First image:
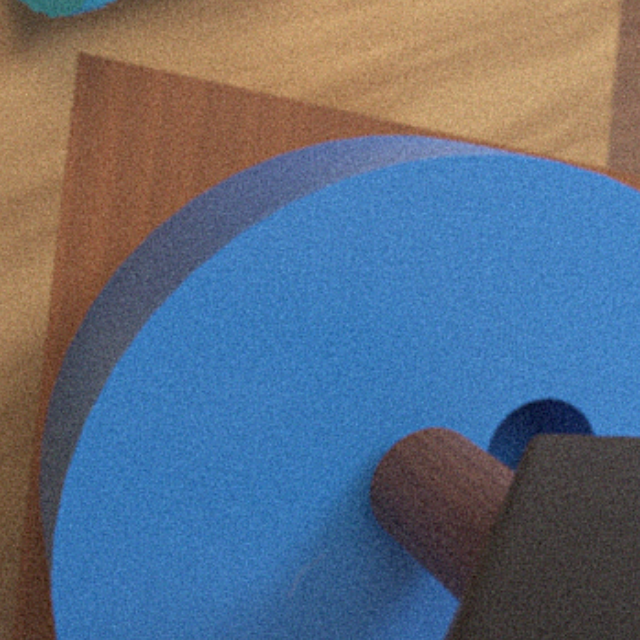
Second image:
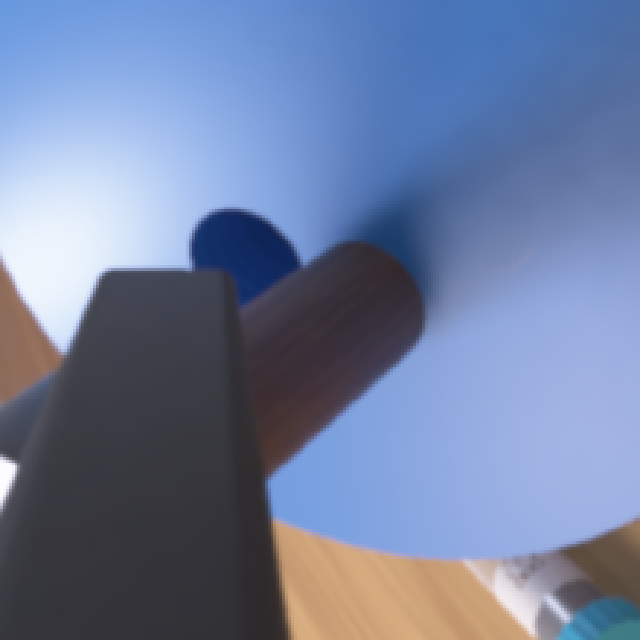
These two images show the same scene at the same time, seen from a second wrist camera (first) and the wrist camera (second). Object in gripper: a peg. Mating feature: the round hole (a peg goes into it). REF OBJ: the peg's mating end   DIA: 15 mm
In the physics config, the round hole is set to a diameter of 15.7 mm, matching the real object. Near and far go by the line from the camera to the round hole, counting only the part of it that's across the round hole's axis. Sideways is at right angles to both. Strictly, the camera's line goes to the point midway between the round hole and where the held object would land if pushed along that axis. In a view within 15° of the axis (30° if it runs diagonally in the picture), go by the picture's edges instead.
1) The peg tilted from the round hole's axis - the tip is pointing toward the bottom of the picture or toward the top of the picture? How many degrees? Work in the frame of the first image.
up, 5°
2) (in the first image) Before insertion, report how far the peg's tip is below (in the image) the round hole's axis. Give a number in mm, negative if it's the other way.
0.7
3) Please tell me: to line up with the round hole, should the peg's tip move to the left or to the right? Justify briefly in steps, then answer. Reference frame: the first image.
Tip at (427, 484), round hole at (542, 456)
Gap along the axis ≈ 1.2 mm
Pushed straight in, it lands at (424, 481)
Its miss has a component of 119.9 px to the left
Scale that way ≈ 7.51 px/mm
Offset = 119.9 / 7.51 = 16.0 mm
Final answer: right
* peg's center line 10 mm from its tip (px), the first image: (464, 515)
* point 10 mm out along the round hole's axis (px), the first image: (574, 480)
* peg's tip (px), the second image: (365, 302)
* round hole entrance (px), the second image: (245, 266)
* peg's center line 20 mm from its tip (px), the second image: (268, 380)
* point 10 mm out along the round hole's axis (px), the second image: (204, 308)
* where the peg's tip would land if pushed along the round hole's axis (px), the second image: (370, 297)
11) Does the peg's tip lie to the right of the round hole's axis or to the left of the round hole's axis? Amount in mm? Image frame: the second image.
right, 13.2 mm
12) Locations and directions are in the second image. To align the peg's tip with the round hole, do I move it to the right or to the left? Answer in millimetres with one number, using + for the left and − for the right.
13.2
